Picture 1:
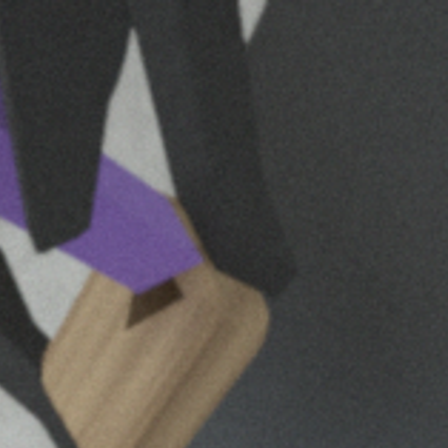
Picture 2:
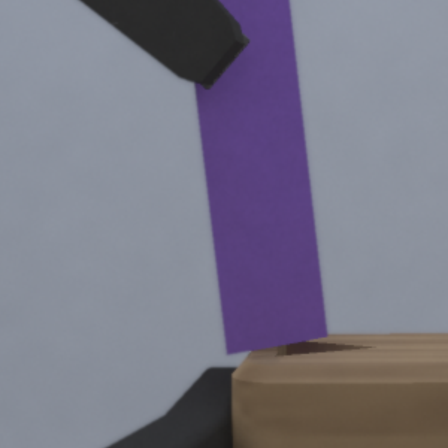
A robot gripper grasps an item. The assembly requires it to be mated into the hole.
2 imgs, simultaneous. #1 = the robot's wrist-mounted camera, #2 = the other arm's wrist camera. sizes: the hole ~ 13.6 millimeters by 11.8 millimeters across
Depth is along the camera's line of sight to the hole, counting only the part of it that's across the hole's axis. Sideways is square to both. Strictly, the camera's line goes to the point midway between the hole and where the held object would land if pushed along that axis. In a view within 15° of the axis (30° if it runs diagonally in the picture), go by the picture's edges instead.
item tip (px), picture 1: x=168, y=251
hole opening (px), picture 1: x=151, y=288
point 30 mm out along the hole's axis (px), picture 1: x=26, y=247
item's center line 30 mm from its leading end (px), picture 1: x=53, y=178
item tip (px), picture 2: x=266, y=343
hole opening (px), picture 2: x=313, y=347
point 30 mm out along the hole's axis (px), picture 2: x=312, y=95
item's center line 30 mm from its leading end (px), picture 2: x=236, y=91
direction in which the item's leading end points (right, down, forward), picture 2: [0.11, 0.99, 0.06]
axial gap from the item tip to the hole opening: 1 mm
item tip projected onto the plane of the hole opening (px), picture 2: x=266, y=348
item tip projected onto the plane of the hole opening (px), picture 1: x=170, y=252

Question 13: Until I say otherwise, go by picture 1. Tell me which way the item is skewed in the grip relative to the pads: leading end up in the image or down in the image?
down

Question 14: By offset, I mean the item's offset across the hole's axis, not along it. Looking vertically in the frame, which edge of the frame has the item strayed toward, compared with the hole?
The top edge

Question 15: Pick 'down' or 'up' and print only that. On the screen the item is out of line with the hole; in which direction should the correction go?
down

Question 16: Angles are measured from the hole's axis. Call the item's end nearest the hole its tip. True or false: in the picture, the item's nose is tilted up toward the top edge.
False

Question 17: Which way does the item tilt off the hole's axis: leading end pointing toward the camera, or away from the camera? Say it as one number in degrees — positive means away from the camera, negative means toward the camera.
3

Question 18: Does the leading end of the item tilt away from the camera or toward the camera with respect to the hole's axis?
away

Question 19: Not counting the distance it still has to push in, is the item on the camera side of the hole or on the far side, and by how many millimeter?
On the camera side, 2 mm.

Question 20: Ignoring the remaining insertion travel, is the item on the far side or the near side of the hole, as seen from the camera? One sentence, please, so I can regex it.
It is on the near side.
